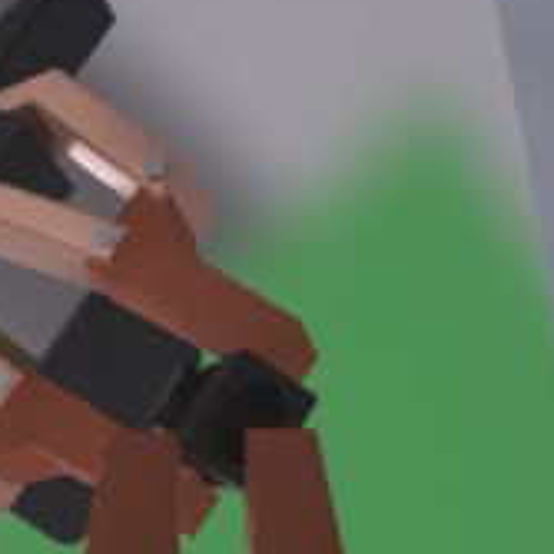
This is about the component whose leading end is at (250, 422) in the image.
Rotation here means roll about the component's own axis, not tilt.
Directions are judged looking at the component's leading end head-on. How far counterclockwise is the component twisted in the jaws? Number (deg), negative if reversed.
4
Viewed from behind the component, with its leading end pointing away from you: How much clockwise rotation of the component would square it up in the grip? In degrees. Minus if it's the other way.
-4
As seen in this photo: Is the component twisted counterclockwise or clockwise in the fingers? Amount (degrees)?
Counterclockwise, 4°
